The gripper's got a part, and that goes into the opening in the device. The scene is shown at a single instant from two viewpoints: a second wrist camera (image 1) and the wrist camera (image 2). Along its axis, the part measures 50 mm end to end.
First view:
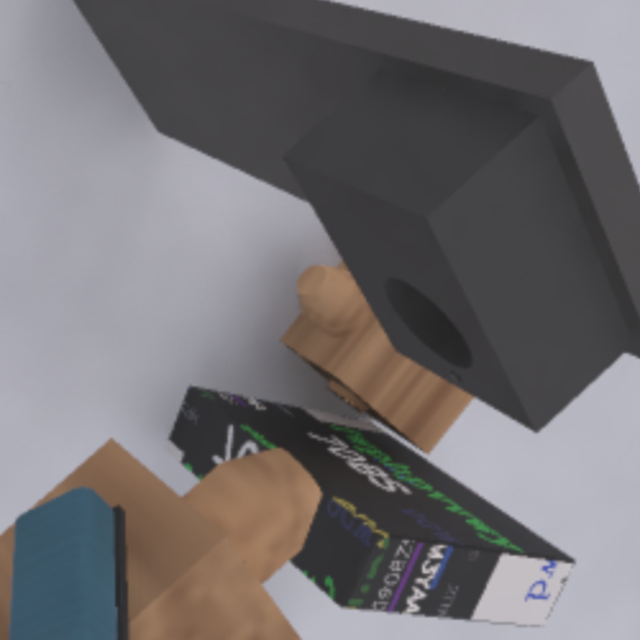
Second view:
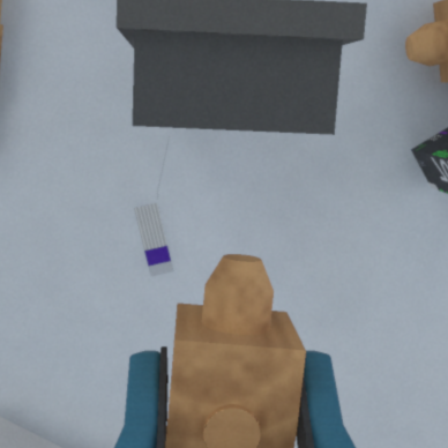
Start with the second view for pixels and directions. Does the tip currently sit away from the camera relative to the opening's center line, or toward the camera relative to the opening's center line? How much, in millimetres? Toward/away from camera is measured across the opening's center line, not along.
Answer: Toward, 5 mm

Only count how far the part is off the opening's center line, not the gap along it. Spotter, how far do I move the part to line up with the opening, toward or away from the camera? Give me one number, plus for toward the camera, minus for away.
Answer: -5 mm

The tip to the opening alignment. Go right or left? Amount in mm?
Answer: Right, 1 mm

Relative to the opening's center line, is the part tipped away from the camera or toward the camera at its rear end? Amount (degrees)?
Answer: Toward, 2°

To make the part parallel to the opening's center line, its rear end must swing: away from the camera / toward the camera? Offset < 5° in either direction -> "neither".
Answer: neither
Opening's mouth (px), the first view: [427, 323]
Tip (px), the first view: [298, 471]
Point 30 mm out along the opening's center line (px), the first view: [246, 487]
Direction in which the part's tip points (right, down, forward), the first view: [0.75, -0.65, 0.10]
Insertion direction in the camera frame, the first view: [0.74, -0.67, 0.06]
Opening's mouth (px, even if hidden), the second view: [253, 128]
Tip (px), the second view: [242, 257]
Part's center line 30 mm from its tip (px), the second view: [228, 402]
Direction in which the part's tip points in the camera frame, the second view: [0.08, -0.98, -0.19]
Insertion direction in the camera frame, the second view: [0.04, -0.97, -0.22]
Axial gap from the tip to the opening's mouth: 25 mm
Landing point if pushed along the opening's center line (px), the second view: [250, 129]
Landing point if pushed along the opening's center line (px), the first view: [452, 331]
